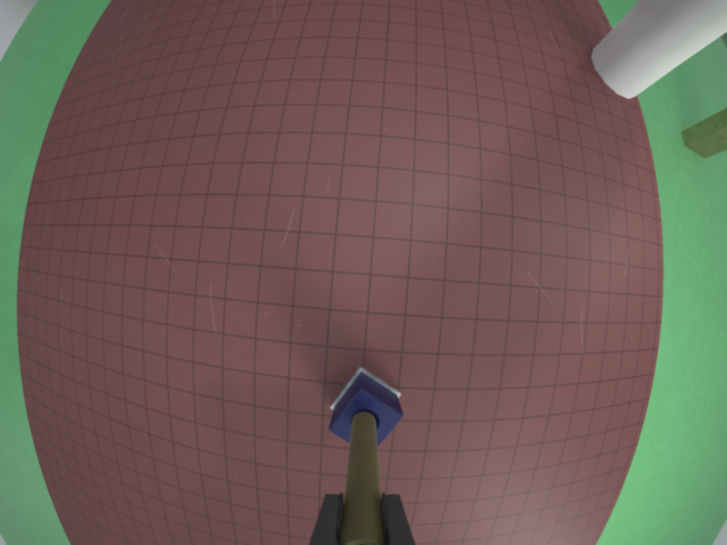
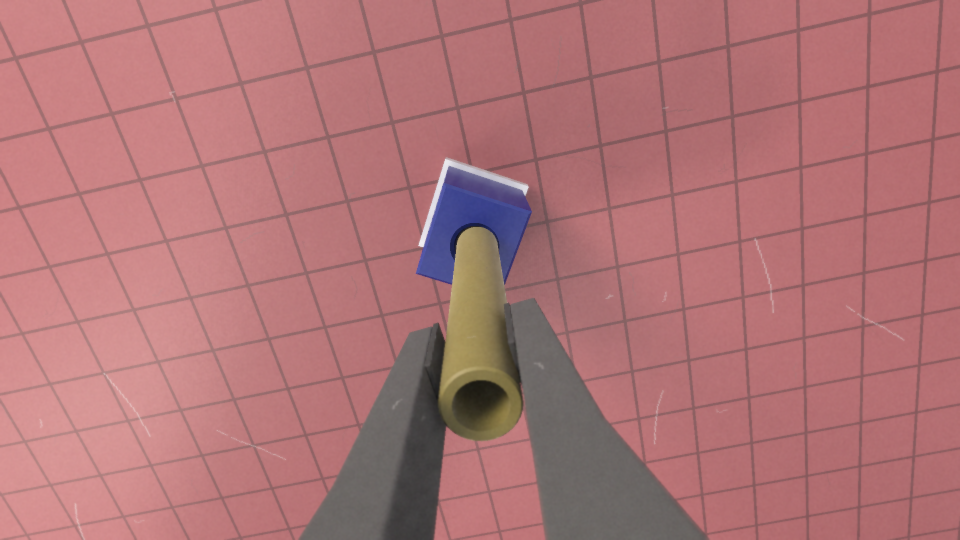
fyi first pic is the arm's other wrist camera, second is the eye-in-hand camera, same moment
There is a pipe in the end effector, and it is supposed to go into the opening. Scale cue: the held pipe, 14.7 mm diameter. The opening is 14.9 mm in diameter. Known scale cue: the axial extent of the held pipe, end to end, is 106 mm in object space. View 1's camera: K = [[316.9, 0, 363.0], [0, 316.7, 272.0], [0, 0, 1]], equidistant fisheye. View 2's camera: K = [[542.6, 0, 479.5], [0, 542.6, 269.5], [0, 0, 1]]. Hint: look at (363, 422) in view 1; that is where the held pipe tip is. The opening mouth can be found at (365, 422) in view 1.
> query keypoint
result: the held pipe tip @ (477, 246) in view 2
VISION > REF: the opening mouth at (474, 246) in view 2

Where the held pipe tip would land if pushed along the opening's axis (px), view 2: (477, 246)
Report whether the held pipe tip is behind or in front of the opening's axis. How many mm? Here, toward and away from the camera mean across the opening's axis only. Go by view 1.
0 mm
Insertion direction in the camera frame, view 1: [0.00, 0.05, 1.00]
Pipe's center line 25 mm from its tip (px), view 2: (477, 267)
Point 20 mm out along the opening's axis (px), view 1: (365, 436)
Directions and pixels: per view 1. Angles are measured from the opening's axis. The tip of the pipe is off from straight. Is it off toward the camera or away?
toward
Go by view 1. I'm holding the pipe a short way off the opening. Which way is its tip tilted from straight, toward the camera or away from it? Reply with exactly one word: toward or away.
toward
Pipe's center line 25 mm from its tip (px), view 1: (363, 441)
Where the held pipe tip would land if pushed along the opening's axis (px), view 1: (363, 422)
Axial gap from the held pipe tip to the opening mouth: 0 mm
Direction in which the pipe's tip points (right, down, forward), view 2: [-0.01, -0.30, 0.95]
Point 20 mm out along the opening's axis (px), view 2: (474, 264)
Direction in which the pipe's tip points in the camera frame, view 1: [0.01, 0.02, 1.00]
